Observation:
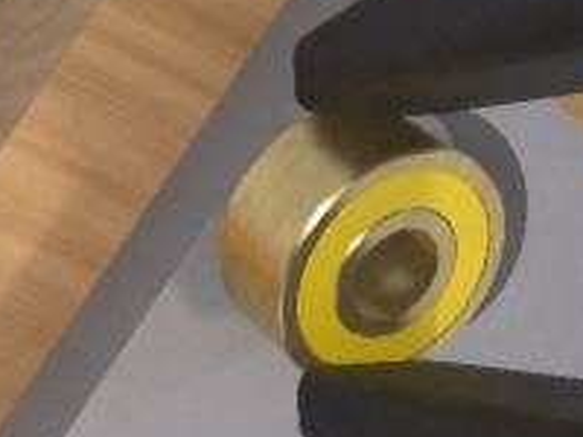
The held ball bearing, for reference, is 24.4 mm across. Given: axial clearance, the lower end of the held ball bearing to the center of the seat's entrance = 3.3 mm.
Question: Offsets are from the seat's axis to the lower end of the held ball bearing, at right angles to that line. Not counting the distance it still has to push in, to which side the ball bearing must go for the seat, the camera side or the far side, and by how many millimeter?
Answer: To the far side, 13.5 mm.
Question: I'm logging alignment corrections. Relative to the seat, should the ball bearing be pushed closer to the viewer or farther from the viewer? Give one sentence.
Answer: It should be pushed farther from the viewer.
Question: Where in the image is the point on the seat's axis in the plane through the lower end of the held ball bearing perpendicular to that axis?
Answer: [446, 233]
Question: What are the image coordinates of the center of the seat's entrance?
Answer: [427, 227]
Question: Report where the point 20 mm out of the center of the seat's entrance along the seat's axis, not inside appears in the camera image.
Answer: [560, 272]
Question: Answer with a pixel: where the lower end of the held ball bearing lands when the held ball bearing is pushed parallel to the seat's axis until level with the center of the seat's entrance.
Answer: [311, 215]
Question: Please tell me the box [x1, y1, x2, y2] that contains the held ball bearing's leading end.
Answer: [219, 104, 434, 332]
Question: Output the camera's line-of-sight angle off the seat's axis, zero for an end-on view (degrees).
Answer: 38
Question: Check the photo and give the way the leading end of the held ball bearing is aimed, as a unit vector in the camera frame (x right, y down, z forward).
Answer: [-0.40, -0.44, 0.80]
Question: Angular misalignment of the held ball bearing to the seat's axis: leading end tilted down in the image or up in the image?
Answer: Up
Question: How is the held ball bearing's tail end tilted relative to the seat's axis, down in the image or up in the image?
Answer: Down
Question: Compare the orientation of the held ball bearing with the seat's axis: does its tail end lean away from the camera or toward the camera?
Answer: Away
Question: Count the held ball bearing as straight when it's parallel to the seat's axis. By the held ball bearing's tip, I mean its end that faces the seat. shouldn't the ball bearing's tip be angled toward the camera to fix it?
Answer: no
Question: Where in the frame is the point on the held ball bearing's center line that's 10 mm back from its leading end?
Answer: [391, 270]
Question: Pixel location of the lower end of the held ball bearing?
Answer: [329, 222]
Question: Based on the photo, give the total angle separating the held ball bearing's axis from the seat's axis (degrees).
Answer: 15
